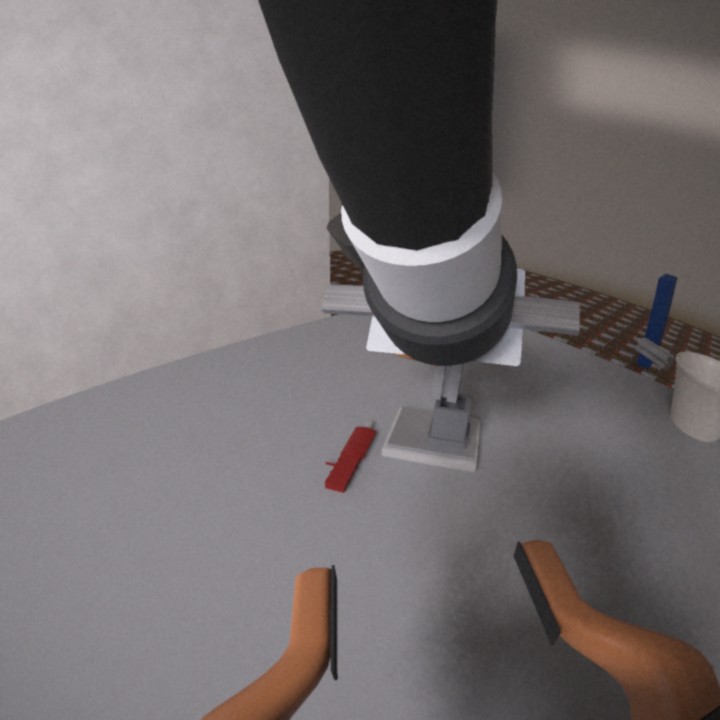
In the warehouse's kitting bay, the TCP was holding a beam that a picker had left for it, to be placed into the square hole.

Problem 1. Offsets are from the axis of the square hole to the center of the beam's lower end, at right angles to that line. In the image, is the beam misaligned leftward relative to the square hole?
Yes

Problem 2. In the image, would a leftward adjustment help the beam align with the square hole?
No

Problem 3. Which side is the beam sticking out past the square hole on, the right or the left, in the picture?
left
